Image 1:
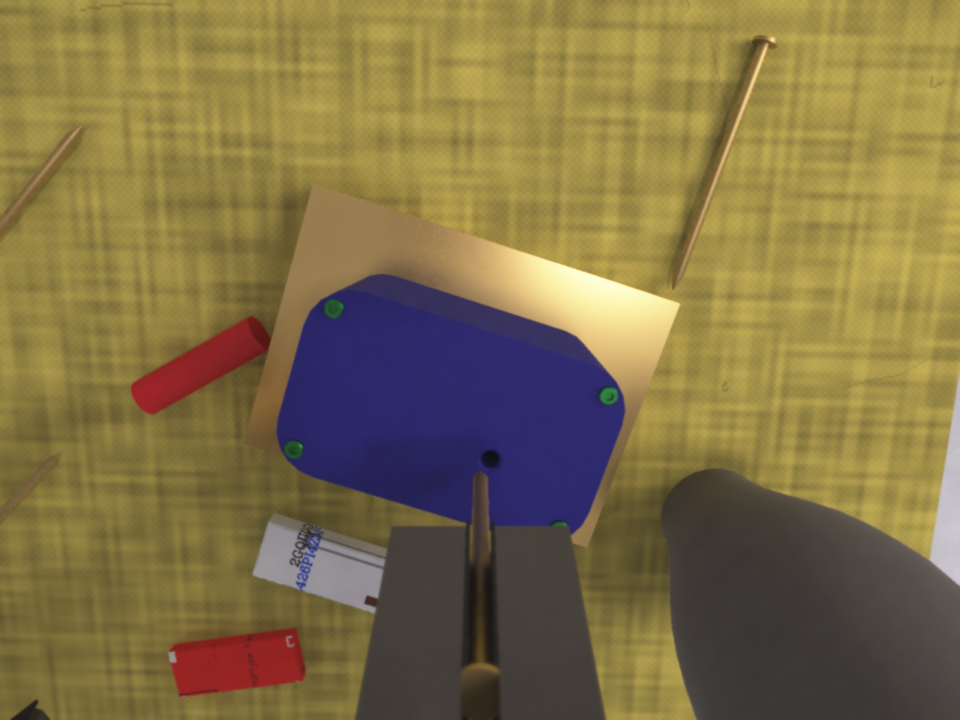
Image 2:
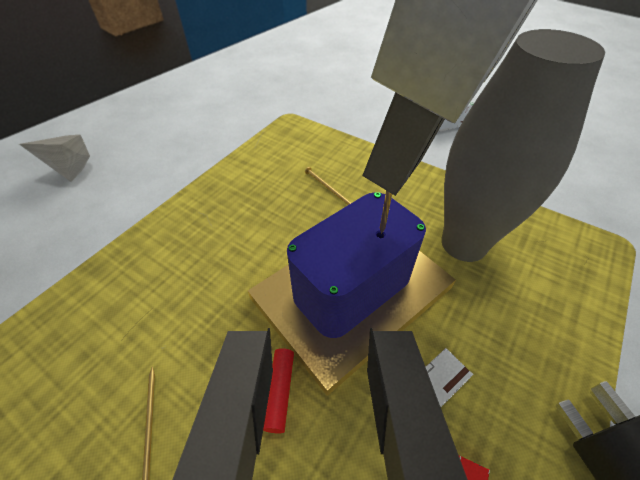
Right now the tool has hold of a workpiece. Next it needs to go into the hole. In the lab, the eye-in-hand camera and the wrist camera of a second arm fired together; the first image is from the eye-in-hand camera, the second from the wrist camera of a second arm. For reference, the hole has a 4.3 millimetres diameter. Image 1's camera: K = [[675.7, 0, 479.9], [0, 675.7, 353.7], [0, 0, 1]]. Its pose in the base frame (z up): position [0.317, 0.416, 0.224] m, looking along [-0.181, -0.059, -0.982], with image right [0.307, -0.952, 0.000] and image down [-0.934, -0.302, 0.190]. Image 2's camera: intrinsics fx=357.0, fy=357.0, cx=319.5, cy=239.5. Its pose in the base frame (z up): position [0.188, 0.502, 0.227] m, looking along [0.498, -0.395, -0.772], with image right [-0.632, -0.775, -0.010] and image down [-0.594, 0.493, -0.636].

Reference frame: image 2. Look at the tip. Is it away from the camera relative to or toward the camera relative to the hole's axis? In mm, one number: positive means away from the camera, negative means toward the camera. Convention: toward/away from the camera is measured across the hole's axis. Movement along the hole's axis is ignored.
-2.5

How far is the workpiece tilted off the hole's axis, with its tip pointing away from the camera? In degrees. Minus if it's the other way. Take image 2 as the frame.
0.0
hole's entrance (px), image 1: (490, 460)
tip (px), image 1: (480, 471)
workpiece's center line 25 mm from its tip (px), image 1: (480, 519)
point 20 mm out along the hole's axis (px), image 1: (491, 495)
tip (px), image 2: (381, 233)
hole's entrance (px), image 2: (380, 234)
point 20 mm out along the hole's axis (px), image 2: (385, 208)
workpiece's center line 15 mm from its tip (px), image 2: (385, 214)
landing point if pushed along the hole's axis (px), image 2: (380, 237)
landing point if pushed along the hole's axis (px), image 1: (480, 465)
